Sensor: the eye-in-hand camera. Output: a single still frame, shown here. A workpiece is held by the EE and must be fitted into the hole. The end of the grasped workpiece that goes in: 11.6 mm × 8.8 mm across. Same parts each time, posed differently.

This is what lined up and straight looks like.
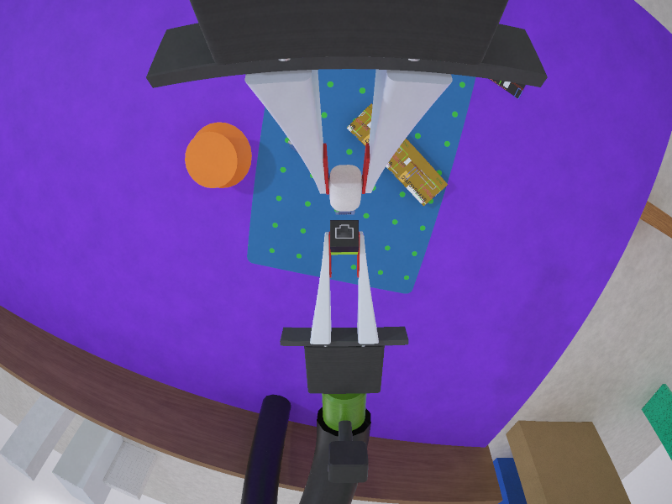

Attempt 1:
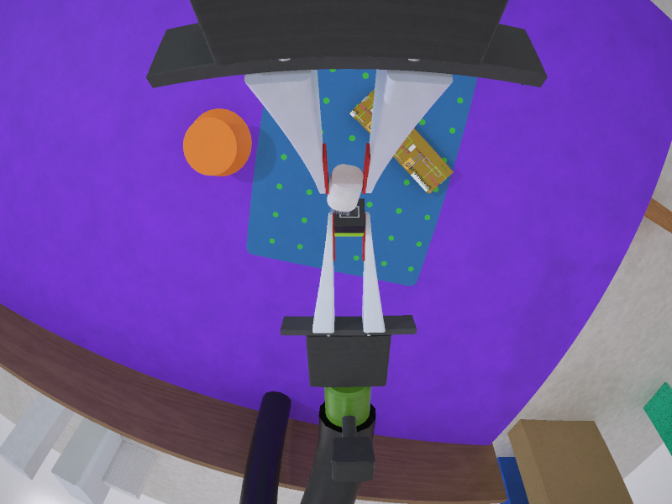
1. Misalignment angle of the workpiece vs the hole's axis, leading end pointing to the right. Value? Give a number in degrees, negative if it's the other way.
-5
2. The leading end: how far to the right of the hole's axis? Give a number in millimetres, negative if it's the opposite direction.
-6.1
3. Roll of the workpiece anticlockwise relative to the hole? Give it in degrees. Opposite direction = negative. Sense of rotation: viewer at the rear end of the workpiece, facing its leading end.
-8
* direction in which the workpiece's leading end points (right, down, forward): [-0.07, 0.26, 0.96]

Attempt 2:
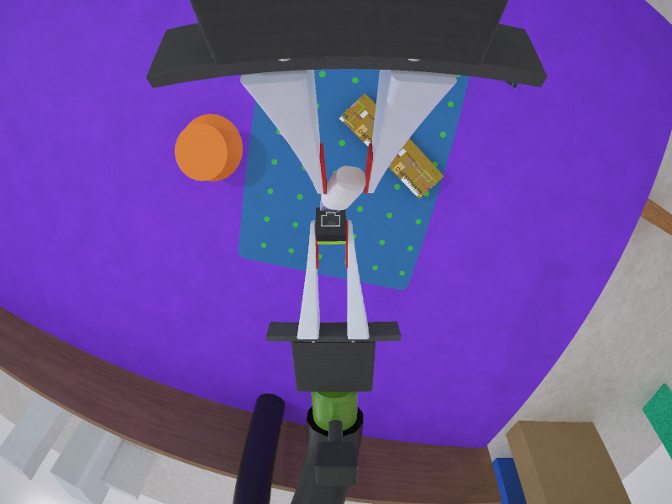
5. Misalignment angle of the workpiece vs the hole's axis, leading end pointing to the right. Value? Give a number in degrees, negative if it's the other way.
-16
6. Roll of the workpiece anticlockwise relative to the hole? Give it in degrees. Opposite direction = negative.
0
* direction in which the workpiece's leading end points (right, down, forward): [-0.27, 0.20, 0.94]

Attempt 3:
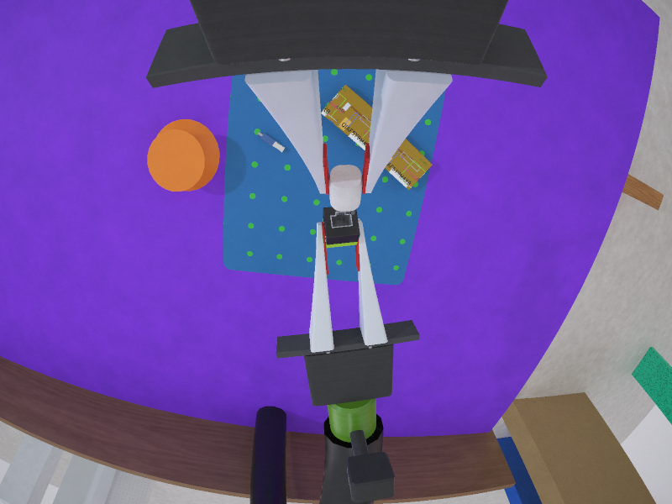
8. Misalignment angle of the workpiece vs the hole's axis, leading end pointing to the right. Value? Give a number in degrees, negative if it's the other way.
3
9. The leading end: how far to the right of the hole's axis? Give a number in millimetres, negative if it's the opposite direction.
1.0
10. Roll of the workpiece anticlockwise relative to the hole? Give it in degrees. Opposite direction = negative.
-7
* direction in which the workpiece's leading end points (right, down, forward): [0.01, 0.26, 0.97]

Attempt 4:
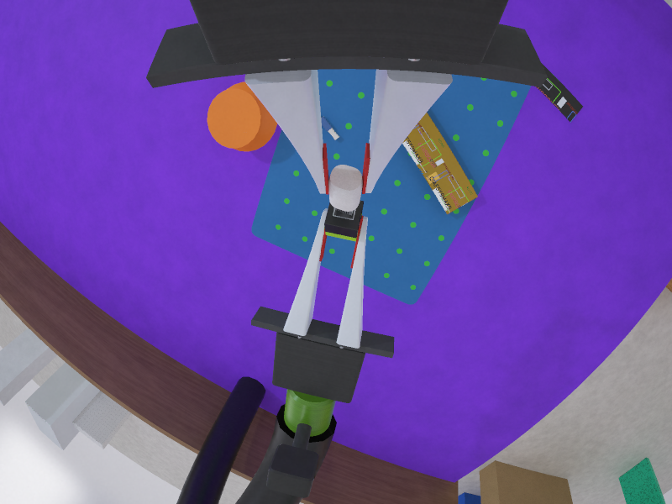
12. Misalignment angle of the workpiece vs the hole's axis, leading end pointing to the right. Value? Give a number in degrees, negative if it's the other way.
-1
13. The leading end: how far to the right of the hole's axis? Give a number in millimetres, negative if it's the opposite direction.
-0.1
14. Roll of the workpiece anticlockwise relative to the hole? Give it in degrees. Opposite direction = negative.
-6
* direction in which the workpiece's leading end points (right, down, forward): [0.00, 0.22, 0.98]

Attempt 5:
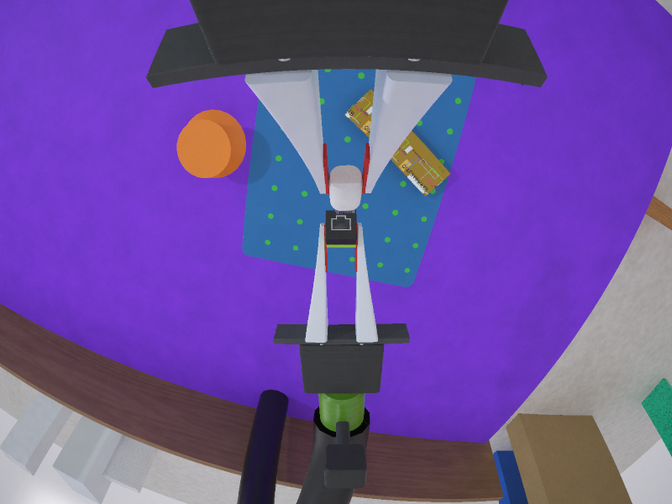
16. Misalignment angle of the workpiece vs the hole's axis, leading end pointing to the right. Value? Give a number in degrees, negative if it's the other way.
0
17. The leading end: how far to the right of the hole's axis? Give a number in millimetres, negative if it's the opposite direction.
2.5
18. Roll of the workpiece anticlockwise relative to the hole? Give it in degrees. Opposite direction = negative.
3
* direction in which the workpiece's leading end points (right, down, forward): [0.01, 0.23, 0.97]

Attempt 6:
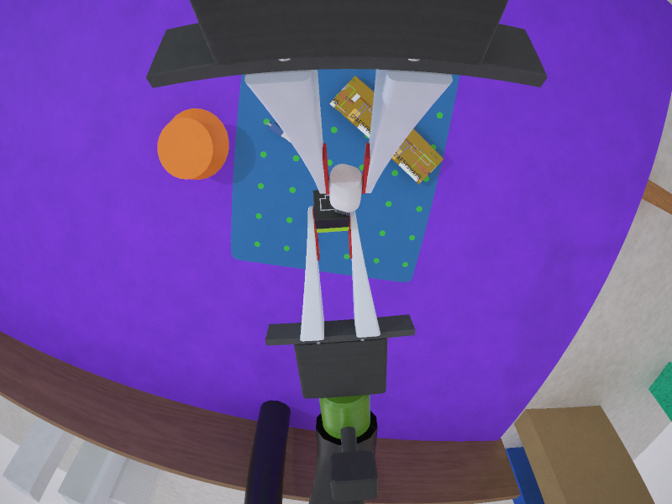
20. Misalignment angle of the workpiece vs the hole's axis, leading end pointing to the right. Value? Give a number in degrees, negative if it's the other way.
0
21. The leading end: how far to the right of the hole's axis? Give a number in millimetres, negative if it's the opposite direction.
8.6
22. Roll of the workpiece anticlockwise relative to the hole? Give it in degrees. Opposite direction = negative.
-21
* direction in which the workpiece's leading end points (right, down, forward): [0.01, 0.26, 0.97]

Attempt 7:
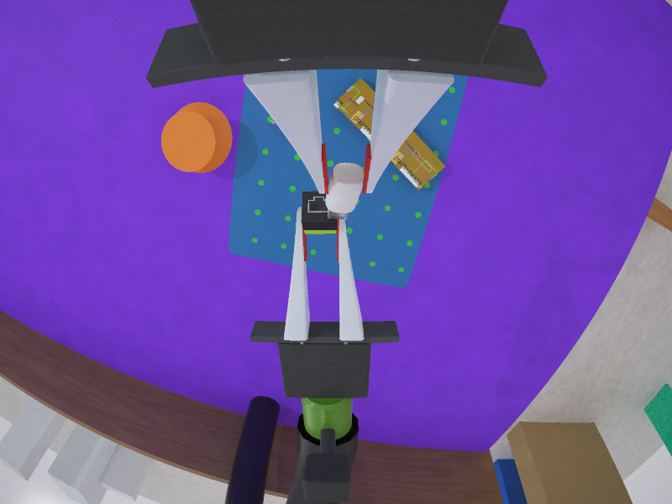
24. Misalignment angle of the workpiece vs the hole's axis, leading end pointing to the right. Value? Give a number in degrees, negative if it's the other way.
-9
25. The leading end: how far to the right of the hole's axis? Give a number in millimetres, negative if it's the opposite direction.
10.6
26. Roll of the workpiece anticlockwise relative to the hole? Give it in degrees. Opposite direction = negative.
0
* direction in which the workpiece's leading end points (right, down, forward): [-0.13, 0.36, 0.92]
